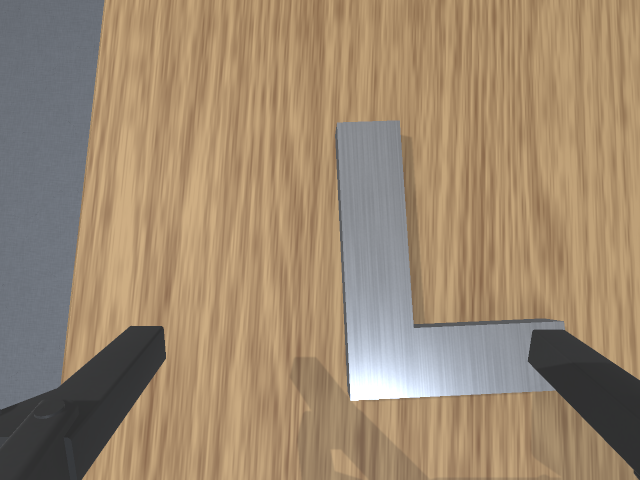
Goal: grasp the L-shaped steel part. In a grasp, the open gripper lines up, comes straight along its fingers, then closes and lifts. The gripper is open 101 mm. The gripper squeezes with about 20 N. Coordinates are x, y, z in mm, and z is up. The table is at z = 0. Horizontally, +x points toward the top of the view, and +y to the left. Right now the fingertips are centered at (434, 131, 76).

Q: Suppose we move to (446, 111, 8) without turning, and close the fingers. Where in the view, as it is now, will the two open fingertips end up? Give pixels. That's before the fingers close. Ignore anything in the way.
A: (266, 294) and (489, 296)

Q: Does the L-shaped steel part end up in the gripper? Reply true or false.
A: true

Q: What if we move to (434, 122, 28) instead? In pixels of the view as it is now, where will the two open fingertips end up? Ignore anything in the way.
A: (232, 325) and (485, 327)

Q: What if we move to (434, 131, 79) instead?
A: (161, 344) and (535, 347)
